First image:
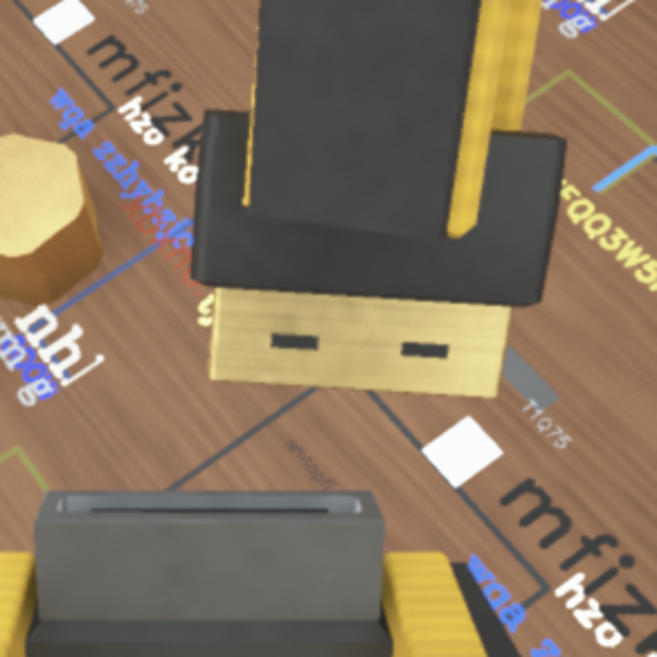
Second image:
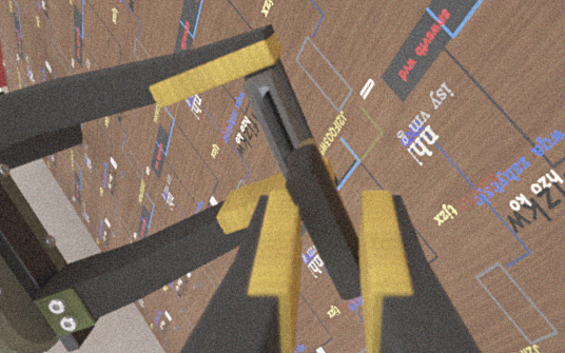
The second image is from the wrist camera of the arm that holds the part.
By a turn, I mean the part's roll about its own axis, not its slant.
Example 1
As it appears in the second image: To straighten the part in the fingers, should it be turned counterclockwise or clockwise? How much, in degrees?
22° clockwise
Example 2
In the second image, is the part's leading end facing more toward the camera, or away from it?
Away
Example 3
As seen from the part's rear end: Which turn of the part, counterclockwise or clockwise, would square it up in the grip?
Clockwise
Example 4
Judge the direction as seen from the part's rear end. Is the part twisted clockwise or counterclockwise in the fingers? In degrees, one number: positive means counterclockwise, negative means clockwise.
22
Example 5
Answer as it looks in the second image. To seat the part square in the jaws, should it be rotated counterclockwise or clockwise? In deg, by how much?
22° clockwise
